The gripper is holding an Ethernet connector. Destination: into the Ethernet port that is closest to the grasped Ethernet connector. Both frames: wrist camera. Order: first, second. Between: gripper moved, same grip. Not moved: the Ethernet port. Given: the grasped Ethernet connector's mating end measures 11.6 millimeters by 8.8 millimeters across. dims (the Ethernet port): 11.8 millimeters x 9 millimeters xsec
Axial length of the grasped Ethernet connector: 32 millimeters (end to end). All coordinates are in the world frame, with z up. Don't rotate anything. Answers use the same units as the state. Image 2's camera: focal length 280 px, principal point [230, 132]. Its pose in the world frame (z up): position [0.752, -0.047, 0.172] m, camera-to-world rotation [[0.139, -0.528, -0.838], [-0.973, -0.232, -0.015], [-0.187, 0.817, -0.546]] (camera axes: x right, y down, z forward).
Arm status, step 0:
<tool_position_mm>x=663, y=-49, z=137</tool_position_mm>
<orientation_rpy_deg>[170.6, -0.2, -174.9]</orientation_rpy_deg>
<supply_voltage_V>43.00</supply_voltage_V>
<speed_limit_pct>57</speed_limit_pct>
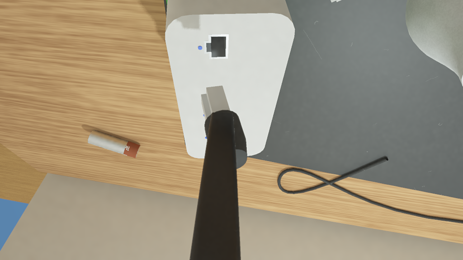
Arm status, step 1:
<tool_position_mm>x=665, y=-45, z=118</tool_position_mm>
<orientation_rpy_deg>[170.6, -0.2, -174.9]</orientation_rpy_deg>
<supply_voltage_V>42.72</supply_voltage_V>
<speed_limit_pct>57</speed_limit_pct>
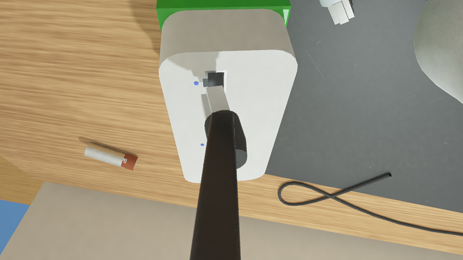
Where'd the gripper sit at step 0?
x=663, y=-49, z=137
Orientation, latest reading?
[170.6, -0.2, -174.9]
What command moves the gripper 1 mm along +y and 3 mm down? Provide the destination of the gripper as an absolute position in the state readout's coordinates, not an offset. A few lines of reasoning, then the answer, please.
Now at x=665, y=-45, z=118
Move by x=0, y=1, z=-3
x: 665 + 0 = 665
y: -45 + 1 = -44
z: 118 - 3 = 115
Final answer: x=665, y=-44, z=115
